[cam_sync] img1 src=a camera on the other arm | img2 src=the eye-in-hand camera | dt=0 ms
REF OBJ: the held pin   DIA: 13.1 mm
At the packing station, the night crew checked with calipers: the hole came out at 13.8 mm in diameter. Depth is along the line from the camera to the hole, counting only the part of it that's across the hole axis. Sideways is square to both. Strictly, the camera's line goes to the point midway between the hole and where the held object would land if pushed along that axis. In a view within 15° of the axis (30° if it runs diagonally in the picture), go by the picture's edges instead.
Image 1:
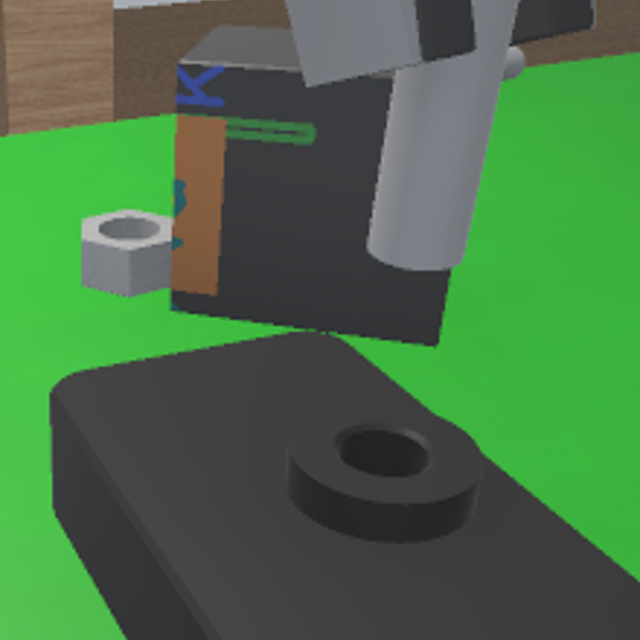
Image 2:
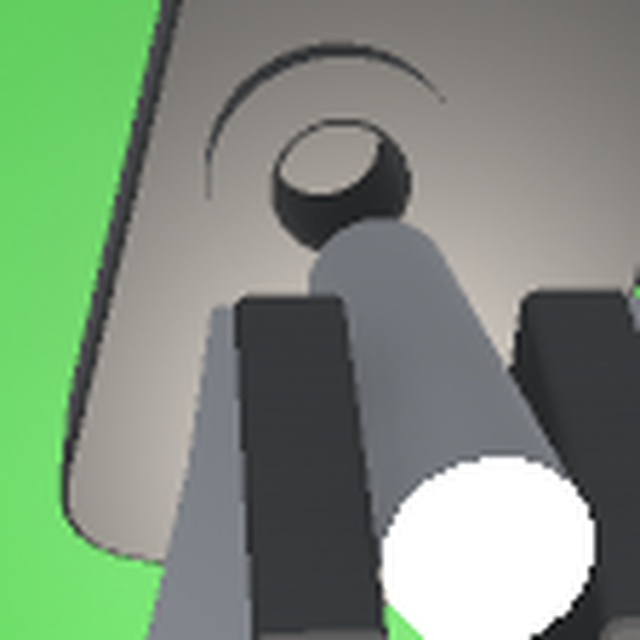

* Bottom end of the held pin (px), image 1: (415, 250)
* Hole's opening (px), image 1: (384, 449)
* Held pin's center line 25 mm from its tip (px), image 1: (449, 69)
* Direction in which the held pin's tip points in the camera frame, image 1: [-0.01, 0.83, 0.55]
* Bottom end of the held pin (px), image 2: (378, 287)
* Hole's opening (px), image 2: (341, 187)
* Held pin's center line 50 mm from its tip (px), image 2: (474, 519)
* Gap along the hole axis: 32.8 mm
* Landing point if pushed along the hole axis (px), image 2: (340, 187)
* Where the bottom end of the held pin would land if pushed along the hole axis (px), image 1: (384, 448)
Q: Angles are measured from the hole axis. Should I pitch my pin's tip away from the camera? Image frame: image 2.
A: No.
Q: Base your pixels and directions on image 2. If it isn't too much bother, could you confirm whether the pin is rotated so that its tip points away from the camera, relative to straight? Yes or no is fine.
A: Yes
